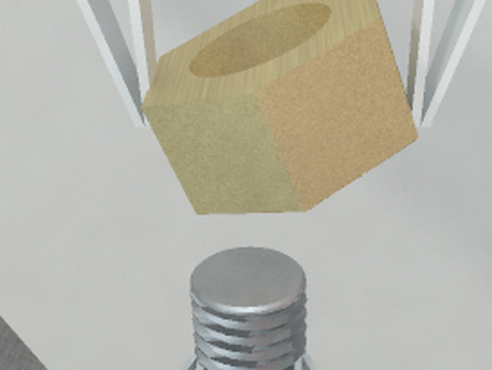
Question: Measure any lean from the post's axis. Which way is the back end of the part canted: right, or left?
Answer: It's canted left.
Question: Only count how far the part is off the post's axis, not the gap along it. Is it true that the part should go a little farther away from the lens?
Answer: Yes
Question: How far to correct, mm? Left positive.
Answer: 11 mm
